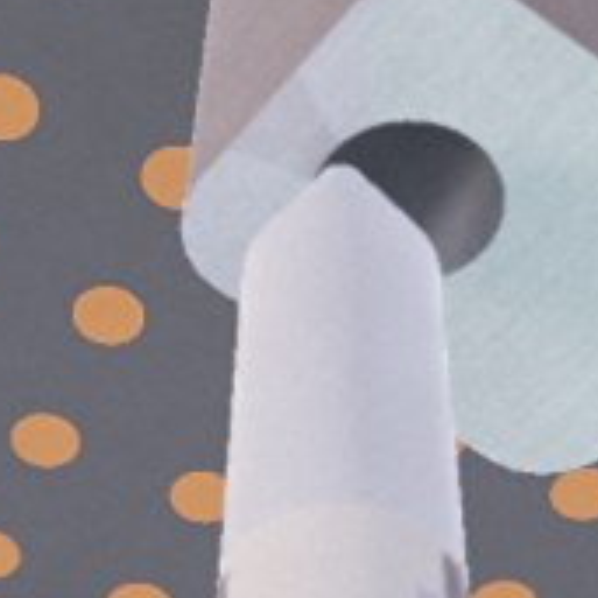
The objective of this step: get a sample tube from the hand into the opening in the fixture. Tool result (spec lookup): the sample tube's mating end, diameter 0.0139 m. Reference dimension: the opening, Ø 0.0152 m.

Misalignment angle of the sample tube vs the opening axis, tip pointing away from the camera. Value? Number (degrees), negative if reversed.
0

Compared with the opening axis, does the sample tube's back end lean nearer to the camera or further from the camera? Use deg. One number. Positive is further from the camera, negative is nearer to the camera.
0

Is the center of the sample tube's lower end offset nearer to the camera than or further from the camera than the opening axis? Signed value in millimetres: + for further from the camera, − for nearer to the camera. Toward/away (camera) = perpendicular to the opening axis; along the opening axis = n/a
-3

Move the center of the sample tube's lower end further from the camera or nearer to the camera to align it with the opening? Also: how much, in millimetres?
3 mm further
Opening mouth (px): (407, 203)
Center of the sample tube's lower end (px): (340, 184)
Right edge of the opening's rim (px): (505, 200)
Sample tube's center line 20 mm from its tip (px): (341, 346)
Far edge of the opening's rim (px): (409, 283)
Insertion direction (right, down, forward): [0.03, -0.51, 0.86]
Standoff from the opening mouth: 1 mm
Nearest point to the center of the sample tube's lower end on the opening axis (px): (408, 211)
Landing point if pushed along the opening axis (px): (340, 176)
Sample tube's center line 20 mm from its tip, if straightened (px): (341, 346)
